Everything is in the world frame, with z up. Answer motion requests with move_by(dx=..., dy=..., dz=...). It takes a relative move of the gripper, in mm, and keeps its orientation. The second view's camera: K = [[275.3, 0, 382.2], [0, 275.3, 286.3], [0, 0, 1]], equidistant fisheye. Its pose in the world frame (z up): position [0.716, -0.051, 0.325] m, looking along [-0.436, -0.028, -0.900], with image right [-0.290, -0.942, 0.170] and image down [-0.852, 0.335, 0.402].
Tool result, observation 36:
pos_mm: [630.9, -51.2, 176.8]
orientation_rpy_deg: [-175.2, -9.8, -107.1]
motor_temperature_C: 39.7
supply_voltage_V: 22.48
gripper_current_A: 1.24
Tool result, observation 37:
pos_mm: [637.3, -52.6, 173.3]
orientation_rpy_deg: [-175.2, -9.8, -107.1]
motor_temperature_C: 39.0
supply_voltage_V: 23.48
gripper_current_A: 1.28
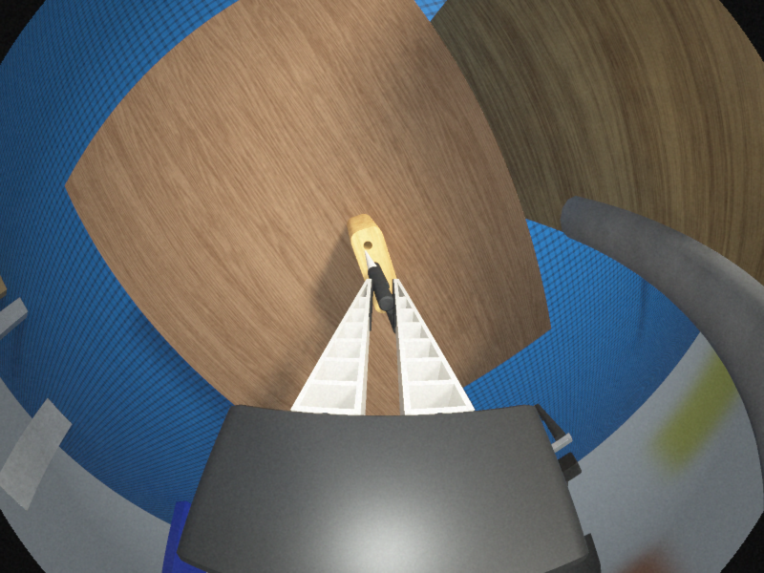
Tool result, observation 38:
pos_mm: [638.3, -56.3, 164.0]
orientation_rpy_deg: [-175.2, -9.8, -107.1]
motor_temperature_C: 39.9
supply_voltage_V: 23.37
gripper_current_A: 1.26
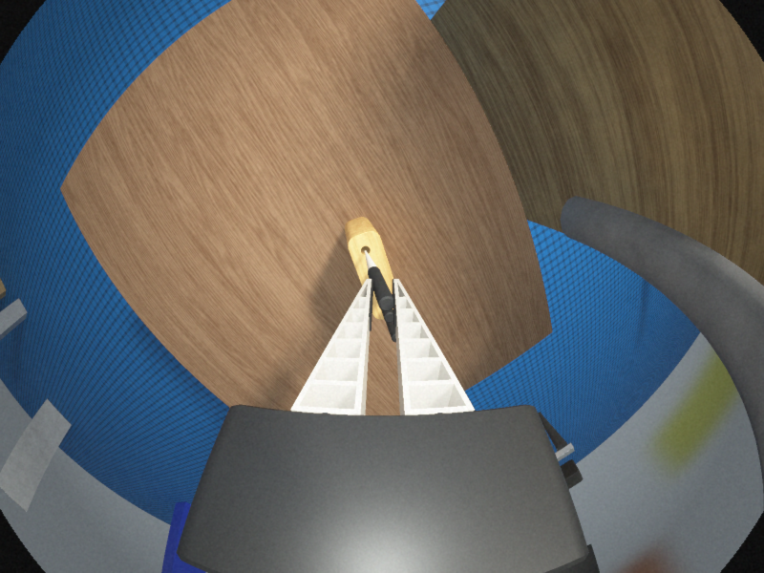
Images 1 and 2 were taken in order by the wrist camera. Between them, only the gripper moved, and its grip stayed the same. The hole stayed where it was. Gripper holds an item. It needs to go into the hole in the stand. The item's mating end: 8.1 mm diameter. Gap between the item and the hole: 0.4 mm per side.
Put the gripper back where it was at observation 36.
move_by(dx=-7.4, dy=5.1, dz=12.8)

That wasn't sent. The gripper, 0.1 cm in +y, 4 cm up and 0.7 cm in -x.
move_by(dx=-7.0, dy=1.0, dz=40.0)

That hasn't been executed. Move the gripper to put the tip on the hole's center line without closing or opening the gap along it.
move_by(dx=-0.2, dy=-0.5, dz=0.0)
